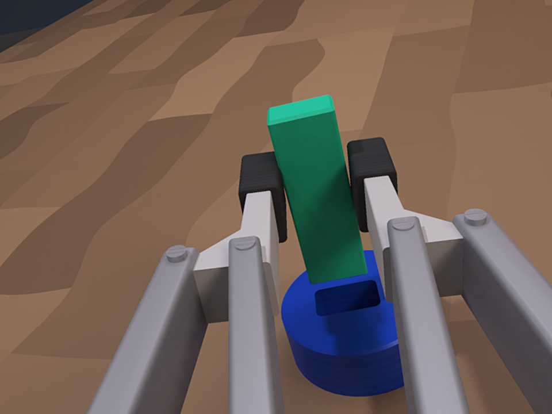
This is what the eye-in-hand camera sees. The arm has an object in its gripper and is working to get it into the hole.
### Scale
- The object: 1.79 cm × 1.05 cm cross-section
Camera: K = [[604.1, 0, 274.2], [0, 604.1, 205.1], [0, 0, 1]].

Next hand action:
It's lined up and straight, so push it straight in.
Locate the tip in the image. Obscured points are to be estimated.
[337, 270]
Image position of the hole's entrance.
[346, 297]
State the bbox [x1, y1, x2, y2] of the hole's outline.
[314, 278, 381, 317]
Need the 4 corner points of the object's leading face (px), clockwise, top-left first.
[311, 266], [361, 257], [365, 274], [313, 284]
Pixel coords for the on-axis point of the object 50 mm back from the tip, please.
[303, 127]
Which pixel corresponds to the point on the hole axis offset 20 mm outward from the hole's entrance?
[334, 248]
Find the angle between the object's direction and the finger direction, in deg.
90°
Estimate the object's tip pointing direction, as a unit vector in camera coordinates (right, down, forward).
[0.24, 0.83, 0.51]
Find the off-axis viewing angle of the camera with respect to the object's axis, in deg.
52°
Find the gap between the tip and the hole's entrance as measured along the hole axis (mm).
11.0 mm
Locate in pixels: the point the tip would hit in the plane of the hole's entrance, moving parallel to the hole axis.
[344, 297]
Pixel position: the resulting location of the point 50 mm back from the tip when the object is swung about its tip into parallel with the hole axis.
[303, 126]
